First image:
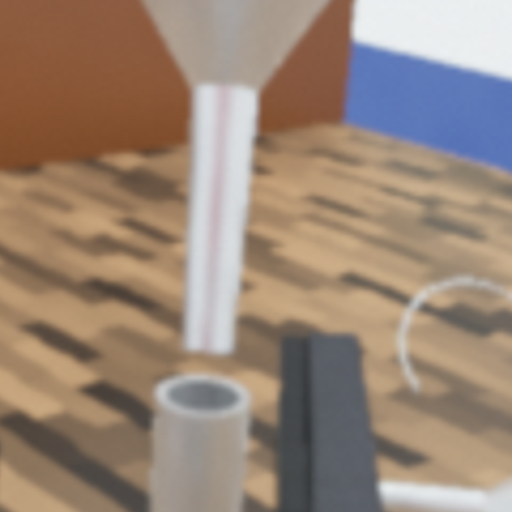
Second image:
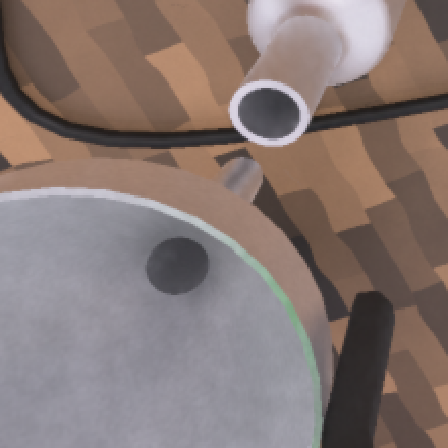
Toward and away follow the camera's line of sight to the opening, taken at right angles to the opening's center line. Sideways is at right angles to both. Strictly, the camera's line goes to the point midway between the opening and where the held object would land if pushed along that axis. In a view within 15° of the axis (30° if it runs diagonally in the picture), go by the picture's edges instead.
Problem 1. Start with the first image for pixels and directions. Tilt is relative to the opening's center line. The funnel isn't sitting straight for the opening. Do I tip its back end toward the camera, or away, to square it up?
Toward

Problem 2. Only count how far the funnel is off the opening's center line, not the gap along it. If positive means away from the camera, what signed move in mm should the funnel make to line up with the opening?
+8 mm
